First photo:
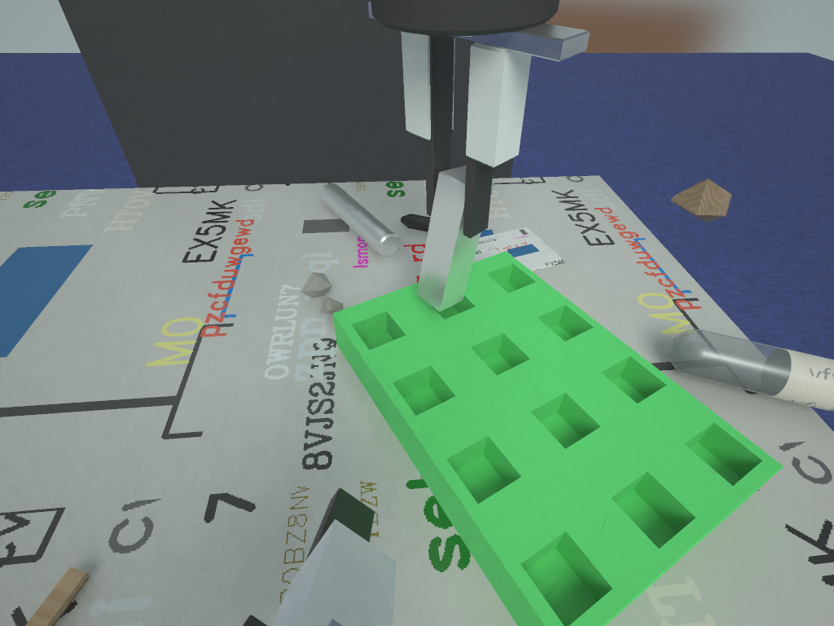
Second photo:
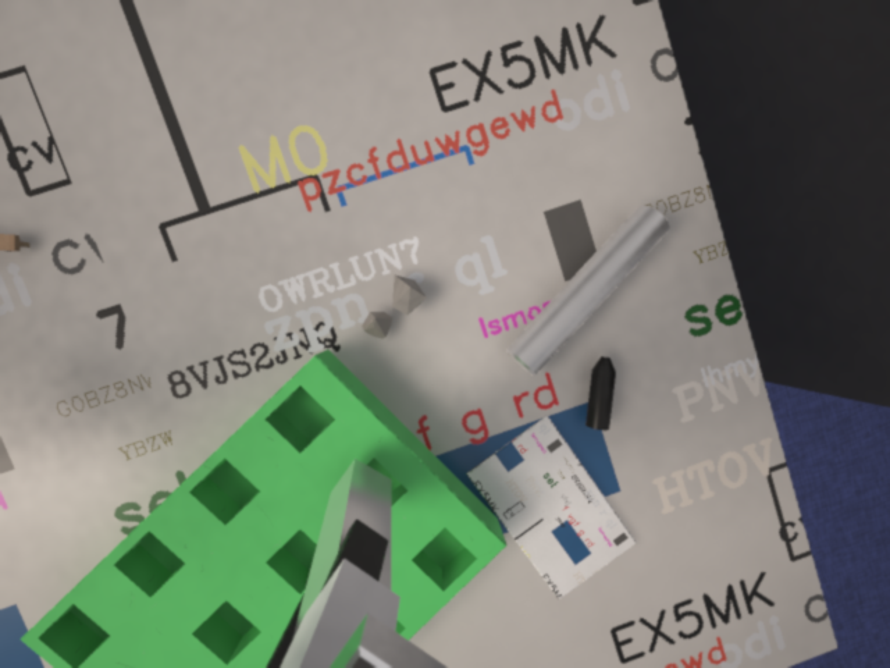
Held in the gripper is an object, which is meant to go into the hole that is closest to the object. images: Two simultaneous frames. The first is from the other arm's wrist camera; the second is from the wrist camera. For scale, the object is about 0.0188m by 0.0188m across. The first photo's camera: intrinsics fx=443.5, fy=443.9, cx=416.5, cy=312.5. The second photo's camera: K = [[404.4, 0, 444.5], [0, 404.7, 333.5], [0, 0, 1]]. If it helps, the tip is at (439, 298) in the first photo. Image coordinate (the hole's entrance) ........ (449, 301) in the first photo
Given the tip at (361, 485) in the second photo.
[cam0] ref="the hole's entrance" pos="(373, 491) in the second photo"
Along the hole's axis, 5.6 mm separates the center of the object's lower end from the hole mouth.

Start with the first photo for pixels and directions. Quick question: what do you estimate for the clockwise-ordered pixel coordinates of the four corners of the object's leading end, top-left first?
(418, 295), (439, 285), (460, 301), (439, 311)
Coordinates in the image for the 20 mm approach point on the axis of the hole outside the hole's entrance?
(452, 274)
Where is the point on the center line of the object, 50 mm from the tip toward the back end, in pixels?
(457, 219)
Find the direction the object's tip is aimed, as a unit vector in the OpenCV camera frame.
[-0.15, 0.76, 0.63]
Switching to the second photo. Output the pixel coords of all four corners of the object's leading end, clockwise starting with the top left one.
(355, 459), (388, 479), (366, 509), (333, 491)
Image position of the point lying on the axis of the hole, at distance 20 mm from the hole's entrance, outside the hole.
(368, 513)
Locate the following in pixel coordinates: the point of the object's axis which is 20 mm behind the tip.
(357, 512)
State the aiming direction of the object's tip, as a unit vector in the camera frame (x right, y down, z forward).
[-0.13, -0.17, 0.98]
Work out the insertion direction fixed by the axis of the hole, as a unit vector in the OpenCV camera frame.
[-0.06, -0.06, 1.00]
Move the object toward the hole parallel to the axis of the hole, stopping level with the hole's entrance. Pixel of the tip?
(363, 479)
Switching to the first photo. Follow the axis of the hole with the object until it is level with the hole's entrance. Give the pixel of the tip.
(438, 305)
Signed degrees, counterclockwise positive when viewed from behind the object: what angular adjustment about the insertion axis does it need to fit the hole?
-11
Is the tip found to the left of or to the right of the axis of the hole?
Left
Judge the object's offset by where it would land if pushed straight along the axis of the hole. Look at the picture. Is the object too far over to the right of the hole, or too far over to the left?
left
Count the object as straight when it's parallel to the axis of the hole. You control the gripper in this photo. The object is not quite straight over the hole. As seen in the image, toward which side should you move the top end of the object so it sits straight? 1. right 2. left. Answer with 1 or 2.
2
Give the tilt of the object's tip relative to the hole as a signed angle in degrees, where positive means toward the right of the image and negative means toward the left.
-7°
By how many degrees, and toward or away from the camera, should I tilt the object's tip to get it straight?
3 degrees, away from the camera.
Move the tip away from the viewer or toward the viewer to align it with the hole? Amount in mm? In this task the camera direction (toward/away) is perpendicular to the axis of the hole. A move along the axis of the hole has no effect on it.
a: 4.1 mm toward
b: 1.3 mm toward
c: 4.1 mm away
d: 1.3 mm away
c
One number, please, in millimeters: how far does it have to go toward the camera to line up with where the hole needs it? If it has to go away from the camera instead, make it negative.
-4.1 mm
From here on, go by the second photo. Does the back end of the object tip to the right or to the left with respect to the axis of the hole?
Right
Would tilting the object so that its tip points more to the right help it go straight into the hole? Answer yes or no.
yes
